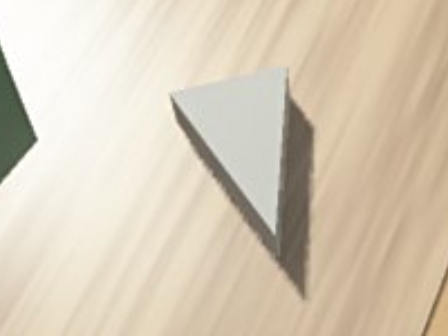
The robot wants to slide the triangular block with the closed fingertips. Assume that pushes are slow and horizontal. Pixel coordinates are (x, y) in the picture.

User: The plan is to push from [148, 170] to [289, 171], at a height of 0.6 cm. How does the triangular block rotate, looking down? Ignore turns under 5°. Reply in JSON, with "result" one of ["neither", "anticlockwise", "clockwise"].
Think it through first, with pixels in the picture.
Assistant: In the picture, it goes mostly right.
The center of mass is at [245, 142].
The push's line passes below the center of mass.
Pushing right, below the center of mass, turns it counterclockwise.
Answer: {"result": "anticlockwise"}
